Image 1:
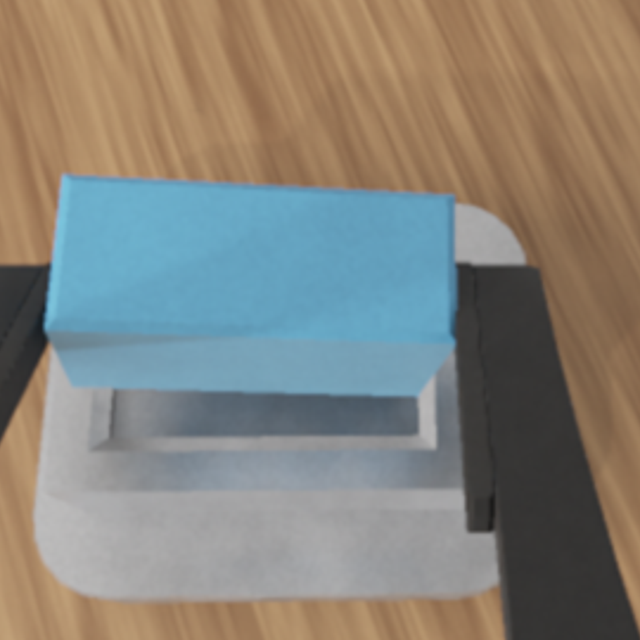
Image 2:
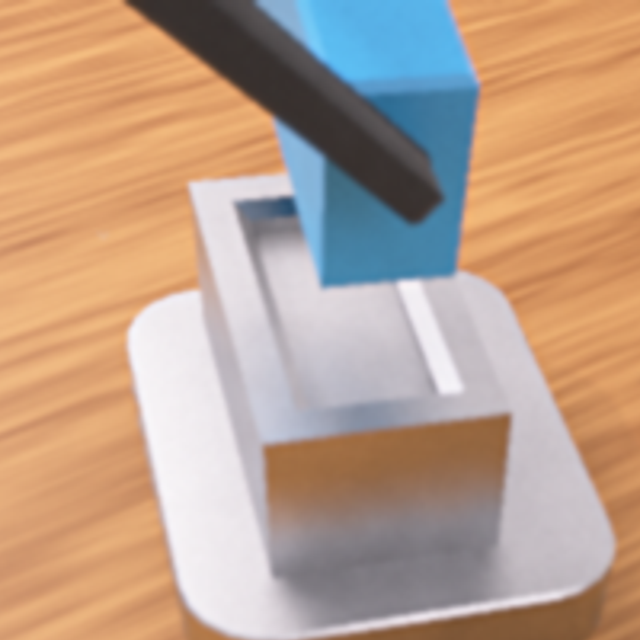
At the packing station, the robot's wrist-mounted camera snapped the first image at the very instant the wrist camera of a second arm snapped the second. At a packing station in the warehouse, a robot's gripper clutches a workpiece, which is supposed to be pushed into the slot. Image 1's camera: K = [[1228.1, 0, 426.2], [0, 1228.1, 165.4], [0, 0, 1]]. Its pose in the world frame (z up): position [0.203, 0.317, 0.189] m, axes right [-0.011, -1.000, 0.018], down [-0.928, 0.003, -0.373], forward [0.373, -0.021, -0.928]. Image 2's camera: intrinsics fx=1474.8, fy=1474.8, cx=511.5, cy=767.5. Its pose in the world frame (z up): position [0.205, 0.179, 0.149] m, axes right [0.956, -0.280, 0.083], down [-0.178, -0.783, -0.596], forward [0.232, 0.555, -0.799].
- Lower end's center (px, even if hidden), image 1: (251, 326)
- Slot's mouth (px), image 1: (265, 370)
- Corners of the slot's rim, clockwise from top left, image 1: (115, 309), (418, 307), (419, 432), (104, 435)
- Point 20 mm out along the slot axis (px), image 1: (246, 330)
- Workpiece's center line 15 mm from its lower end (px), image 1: (256, 289)
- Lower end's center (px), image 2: (352, 171)
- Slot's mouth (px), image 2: (341, 290)
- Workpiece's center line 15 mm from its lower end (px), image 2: (357, 56)
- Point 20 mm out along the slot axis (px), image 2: (339, 141)
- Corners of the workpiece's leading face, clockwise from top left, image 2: (265, 72), (374, 66), (445, 278), (326, 289)
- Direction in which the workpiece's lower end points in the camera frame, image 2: [-0.13, 0.48, 0.87]
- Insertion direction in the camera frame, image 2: [-0.08, 0.60, 0.80]
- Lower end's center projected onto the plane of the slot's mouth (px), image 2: (352, 289)
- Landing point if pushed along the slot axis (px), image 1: (266, 358)
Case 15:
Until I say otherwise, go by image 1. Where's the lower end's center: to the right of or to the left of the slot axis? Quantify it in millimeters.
0 mm
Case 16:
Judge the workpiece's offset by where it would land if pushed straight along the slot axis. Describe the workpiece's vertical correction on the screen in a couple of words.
Move it down
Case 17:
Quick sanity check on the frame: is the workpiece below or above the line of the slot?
Above
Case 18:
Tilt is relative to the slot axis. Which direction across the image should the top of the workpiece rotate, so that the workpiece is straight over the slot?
Left
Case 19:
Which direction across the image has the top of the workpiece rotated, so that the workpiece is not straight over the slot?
Right
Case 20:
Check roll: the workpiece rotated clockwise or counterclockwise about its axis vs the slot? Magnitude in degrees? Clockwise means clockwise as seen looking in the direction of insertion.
0°
